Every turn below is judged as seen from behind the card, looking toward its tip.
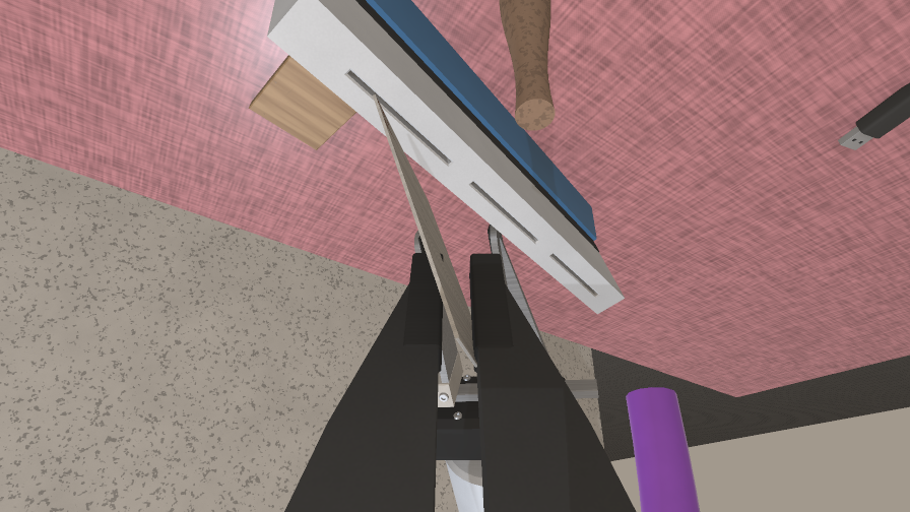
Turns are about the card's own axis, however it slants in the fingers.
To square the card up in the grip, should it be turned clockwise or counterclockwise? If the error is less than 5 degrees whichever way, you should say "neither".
clockwise
